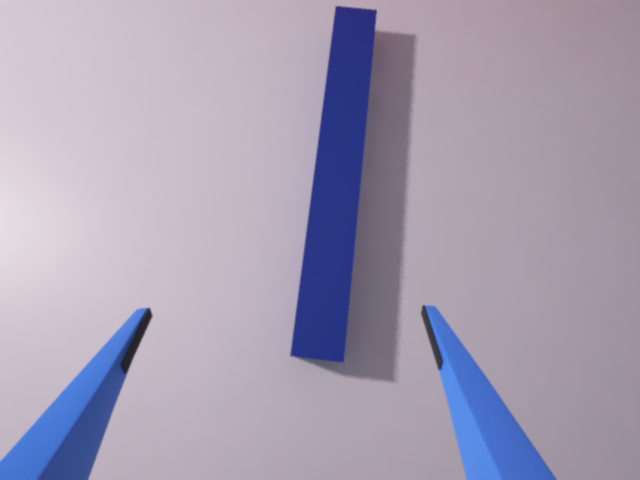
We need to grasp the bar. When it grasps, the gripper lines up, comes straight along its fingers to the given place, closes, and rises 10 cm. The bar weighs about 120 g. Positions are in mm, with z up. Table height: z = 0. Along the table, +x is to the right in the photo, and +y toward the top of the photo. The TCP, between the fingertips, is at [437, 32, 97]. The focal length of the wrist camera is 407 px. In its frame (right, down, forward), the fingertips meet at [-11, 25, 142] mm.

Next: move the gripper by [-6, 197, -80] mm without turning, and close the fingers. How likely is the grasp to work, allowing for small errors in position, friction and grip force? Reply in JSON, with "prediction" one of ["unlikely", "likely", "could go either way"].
{"prediction": "unlikely"}

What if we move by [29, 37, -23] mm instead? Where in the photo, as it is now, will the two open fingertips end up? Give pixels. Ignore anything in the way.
[250, 230] and [469, 228]

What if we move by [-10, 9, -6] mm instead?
[133, 289] and [388, 286]
